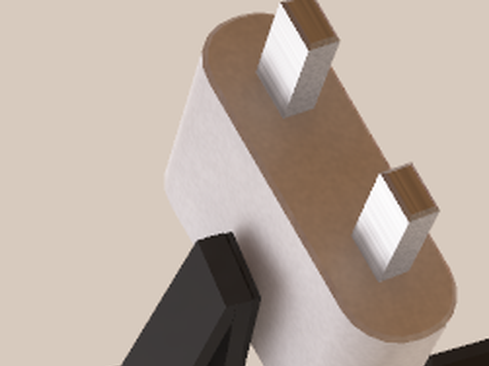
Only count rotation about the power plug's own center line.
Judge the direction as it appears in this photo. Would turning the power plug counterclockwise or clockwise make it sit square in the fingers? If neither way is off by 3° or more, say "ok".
Clockwise

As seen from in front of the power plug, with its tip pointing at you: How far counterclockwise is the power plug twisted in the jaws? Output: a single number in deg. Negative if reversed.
7.1

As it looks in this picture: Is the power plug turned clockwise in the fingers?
No
